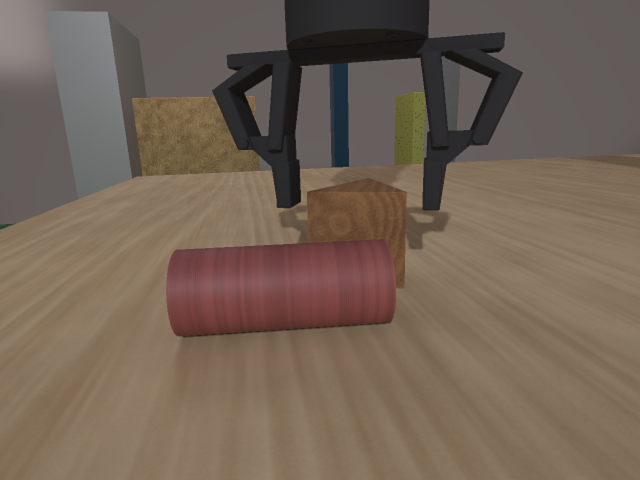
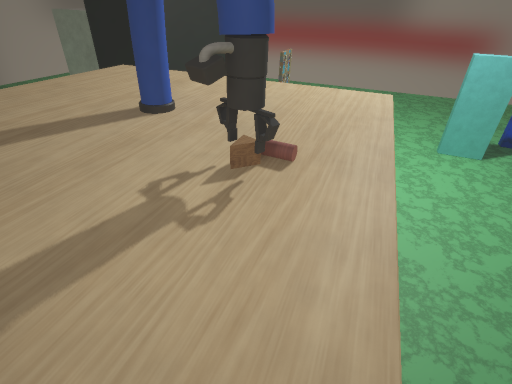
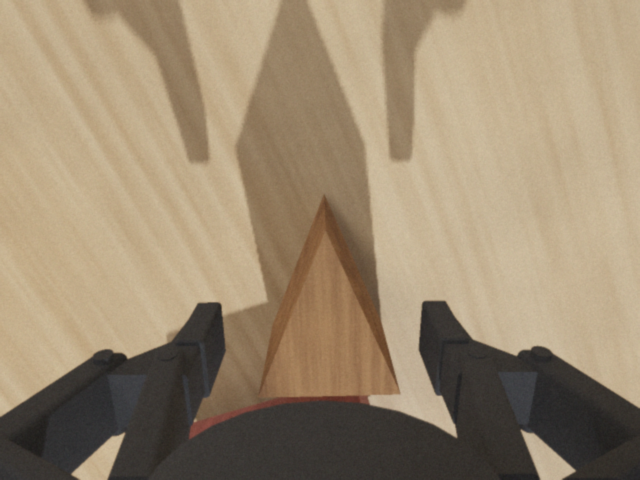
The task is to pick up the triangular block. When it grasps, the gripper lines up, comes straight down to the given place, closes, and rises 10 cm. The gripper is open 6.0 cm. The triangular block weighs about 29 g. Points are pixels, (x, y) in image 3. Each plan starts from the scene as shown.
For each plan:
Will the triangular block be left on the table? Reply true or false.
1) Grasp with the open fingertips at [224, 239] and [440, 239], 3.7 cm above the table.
false
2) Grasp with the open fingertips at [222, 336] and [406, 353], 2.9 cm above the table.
false
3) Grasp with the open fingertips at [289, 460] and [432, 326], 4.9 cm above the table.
true
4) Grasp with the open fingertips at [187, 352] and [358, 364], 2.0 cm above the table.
true
